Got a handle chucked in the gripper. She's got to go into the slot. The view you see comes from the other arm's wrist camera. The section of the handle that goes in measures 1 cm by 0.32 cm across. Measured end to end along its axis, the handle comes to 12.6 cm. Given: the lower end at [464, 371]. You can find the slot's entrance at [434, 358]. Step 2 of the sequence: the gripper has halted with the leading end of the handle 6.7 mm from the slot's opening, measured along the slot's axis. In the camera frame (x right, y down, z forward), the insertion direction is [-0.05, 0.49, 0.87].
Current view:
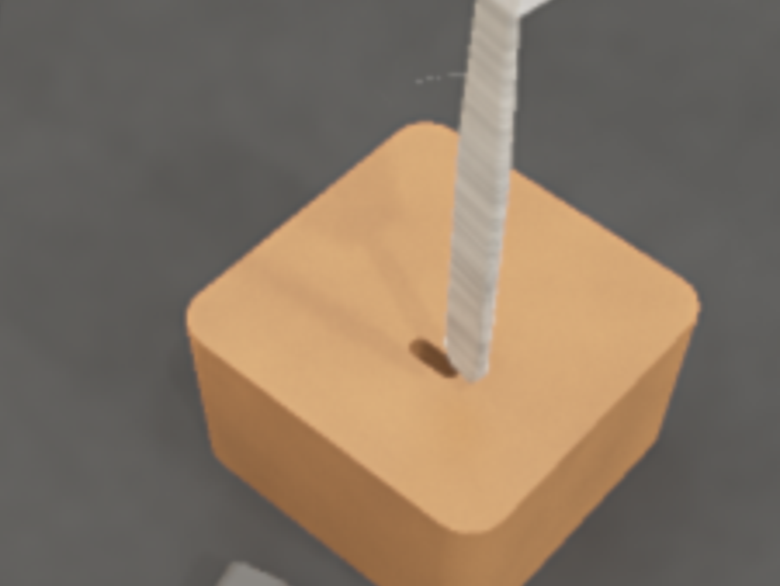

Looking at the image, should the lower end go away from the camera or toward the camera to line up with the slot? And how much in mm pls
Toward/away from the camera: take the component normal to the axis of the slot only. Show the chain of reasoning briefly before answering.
Lower end at [464, 371], slot at [434, 358]
Gap along the axis ≈ 6.7 mm
Pushed straight in, it lands at [462, 393]
Its miss has a component of 32.5 px toward the camera
Scale that way ≈ 4.52 px/mm
Offset = 32.5 / 4.52 = 7.2 mm
Answer: 7.2 mm away

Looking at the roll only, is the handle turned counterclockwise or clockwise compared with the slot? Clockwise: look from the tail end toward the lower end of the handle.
clockwise

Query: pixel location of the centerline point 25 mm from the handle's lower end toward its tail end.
[473, 278]

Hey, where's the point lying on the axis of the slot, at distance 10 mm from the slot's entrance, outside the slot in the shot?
[436, 324]

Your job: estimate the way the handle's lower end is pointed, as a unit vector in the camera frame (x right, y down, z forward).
[-0.05, 0.49, 0.87]

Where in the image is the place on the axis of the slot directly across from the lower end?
[436, 335]
